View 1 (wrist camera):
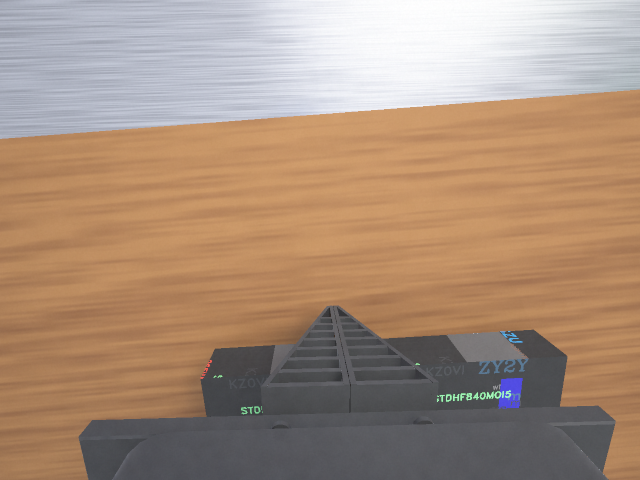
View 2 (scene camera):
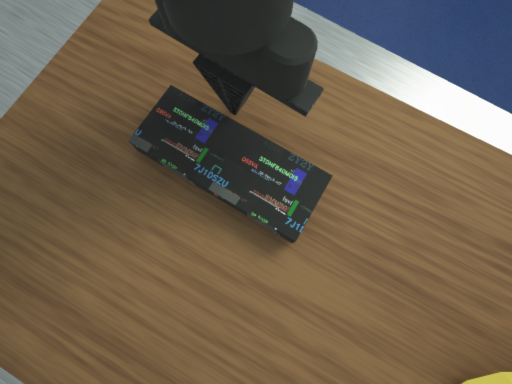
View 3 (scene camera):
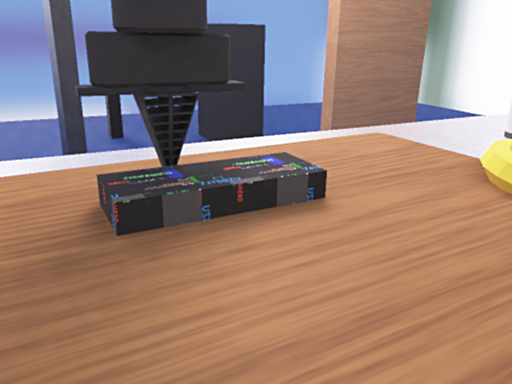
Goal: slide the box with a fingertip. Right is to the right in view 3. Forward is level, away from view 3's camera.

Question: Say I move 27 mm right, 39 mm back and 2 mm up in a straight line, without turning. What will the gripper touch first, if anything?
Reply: The box
